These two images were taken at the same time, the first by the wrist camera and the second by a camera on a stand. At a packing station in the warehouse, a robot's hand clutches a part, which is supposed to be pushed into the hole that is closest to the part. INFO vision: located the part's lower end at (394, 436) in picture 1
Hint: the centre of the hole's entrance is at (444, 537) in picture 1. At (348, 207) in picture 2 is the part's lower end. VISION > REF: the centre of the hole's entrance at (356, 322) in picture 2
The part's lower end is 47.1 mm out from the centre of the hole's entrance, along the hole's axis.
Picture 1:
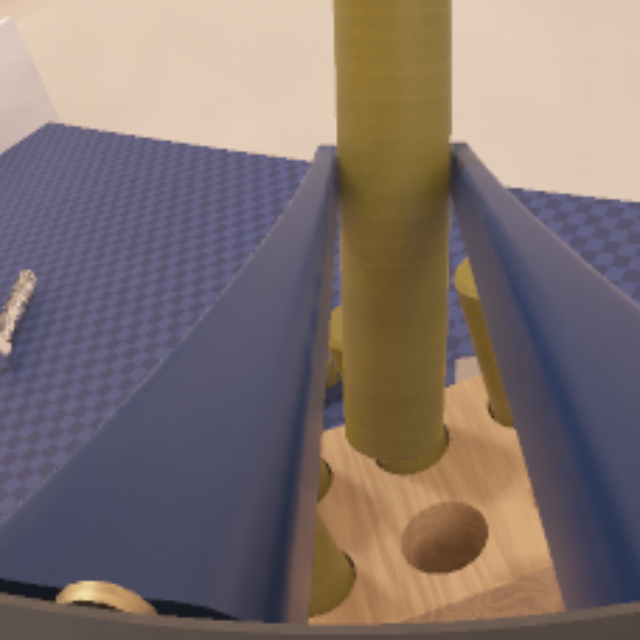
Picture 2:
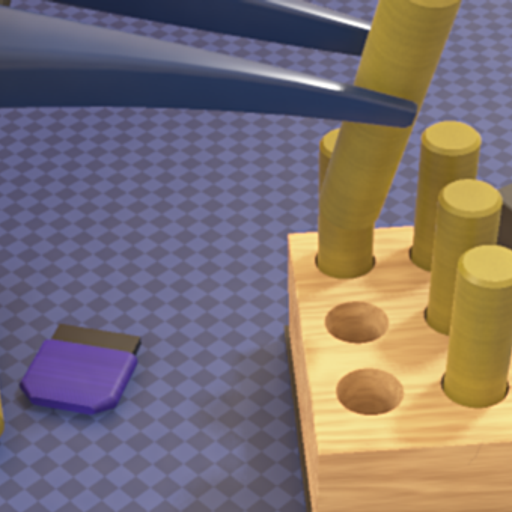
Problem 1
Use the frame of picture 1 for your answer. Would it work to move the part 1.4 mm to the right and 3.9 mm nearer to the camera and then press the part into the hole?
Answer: Not yet. That move goes the wrong way. Tilt the part's upper end 18° to the left and 8° nearer to the camera, pivoting on its leading end. Shift the part 1.4 mm to the right and 3.9 mm further from the camera. Then push it straight in.
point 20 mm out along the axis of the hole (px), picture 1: (425, 493)
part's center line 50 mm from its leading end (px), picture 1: (394, 213)
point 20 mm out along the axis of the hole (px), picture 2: (358, 276)
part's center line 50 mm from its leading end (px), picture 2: (386, 98)
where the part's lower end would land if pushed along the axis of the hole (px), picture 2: (344, 320)
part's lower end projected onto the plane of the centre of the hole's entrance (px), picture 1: (443, 550)
